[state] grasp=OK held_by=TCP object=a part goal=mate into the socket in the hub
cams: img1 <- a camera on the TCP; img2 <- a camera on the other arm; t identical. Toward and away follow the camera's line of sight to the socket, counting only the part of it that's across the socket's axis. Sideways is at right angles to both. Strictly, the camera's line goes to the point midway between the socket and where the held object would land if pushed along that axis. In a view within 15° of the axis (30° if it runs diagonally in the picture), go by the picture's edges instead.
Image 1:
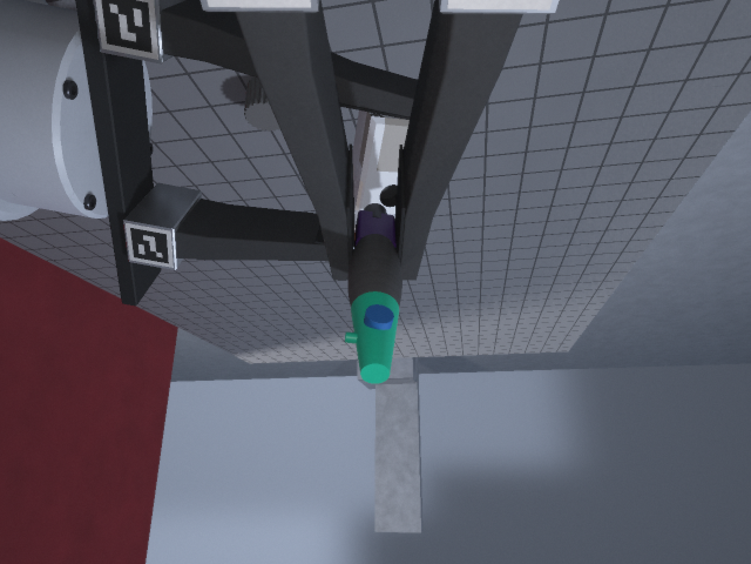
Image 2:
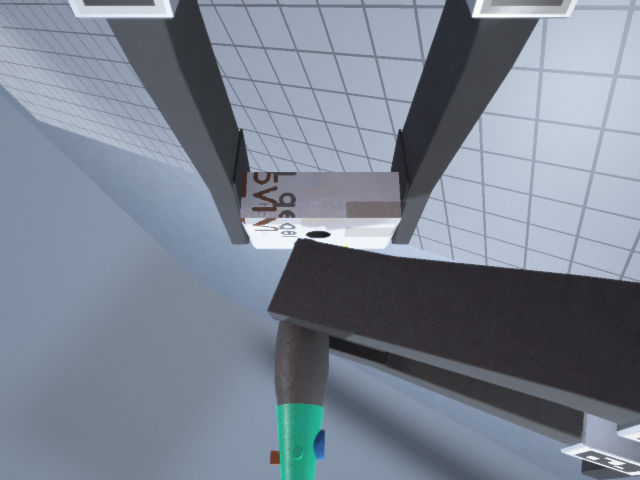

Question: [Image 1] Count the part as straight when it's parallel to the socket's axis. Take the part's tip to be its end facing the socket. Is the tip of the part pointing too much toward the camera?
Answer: No
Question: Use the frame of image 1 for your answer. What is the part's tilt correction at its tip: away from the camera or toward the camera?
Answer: The tip needs 5.8° toward the camera.
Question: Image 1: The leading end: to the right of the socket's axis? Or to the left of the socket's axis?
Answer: Left
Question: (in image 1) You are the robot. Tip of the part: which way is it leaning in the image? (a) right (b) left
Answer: a
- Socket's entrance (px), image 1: (391, 196)
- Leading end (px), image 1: (374, 213)
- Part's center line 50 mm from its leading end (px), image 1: (375, 324)
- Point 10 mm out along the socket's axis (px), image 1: (400, 212)
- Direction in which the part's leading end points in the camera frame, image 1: [0.00, -0.62, 0.79]
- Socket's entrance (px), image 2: (318, 234)
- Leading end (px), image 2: (306, 244)
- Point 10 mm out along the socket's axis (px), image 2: (318, 266)
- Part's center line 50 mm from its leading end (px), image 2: (299, 429)
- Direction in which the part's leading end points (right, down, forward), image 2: [0.02, -0.87, 0.50]
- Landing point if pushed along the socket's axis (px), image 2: (306, 228)
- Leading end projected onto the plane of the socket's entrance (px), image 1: (371, 205)
